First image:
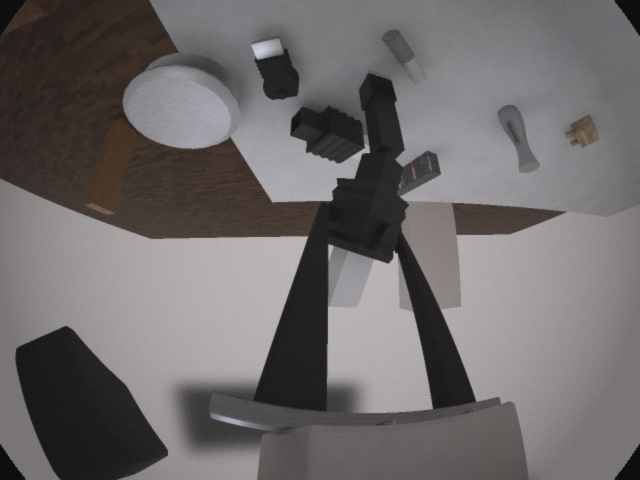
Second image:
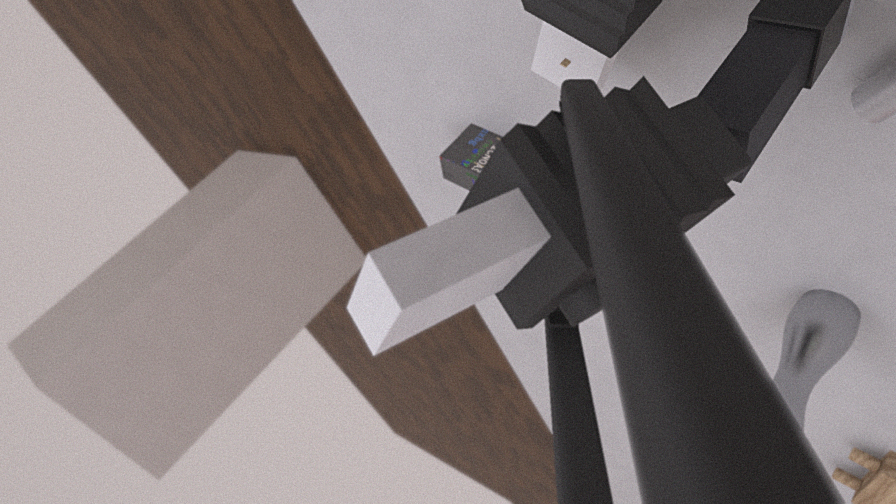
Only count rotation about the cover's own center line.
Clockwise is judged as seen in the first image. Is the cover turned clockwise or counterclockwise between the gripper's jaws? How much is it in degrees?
30 degrees clockwise
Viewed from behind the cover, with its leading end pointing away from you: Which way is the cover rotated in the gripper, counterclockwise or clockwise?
Clockwise
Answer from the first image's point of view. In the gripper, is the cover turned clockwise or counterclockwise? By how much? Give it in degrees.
30 degrees clockwise
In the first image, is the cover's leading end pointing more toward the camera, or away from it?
Away
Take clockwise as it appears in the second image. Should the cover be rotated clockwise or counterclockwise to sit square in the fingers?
Counterclockwise
